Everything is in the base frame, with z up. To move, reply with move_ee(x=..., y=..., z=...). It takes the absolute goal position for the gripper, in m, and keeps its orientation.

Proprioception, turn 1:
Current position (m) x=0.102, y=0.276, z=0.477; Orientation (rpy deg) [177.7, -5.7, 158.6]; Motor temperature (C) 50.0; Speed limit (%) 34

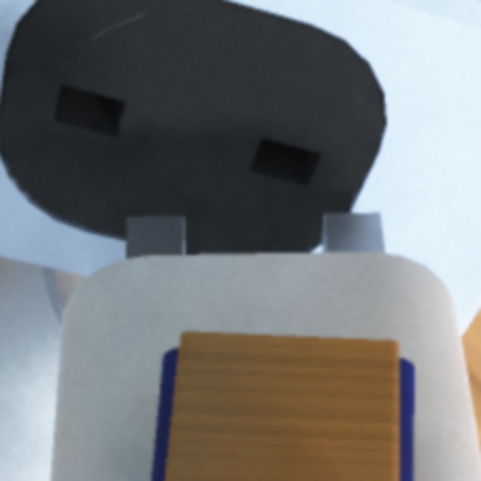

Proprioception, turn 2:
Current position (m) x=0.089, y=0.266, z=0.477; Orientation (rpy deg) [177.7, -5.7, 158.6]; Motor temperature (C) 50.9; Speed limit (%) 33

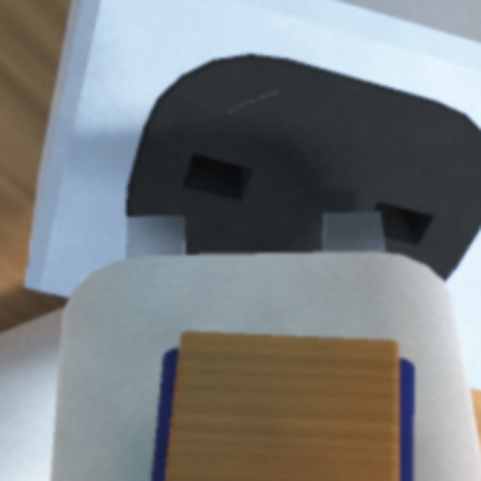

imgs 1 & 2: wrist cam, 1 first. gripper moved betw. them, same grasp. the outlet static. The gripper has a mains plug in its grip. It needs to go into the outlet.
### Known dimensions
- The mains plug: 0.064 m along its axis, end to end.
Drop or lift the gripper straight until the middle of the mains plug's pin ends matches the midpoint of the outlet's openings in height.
move_ee(x=0.089, y=0.266, z=0.473)

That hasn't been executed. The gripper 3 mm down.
move_ee(x=0.089, y=0.266, z=0.474)
